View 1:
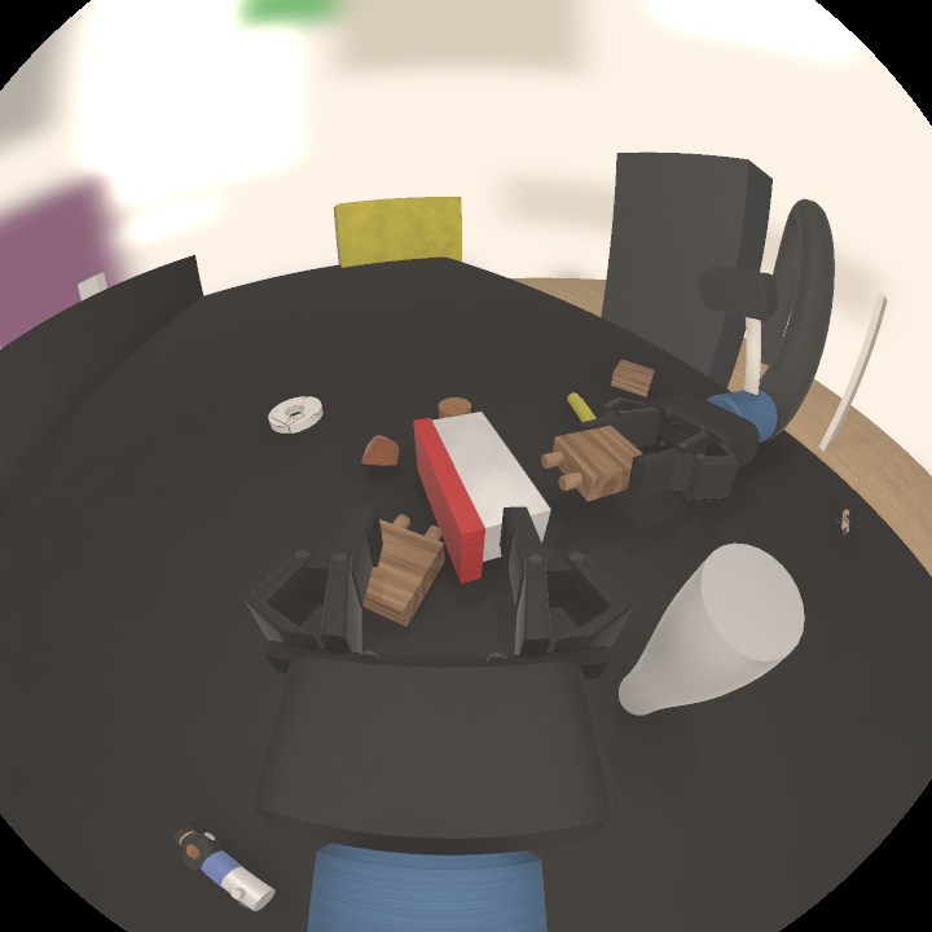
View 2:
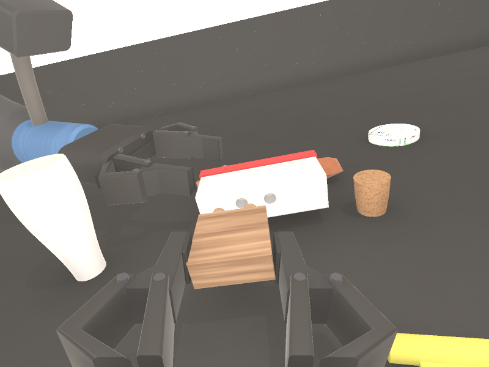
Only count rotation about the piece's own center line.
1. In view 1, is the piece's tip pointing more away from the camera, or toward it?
toward

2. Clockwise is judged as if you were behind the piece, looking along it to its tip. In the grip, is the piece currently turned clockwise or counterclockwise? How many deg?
counterclockwise, 9°

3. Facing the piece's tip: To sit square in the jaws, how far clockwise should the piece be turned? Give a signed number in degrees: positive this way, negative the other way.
-9

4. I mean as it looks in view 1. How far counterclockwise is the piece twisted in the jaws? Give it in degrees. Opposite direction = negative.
-9
